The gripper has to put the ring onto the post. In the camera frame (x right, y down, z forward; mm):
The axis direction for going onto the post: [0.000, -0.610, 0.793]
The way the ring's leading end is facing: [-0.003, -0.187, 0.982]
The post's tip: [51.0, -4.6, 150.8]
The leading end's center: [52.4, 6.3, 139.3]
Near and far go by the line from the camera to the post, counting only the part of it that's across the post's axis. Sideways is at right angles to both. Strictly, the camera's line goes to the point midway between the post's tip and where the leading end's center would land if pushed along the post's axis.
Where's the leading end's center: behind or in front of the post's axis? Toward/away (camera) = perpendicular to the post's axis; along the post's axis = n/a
Behind

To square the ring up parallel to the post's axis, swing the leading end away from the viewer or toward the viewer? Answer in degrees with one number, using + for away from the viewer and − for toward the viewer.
-23

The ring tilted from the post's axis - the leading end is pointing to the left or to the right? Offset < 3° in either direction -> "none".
Left

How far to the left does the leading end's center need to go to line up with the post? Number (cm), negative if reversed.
0.0
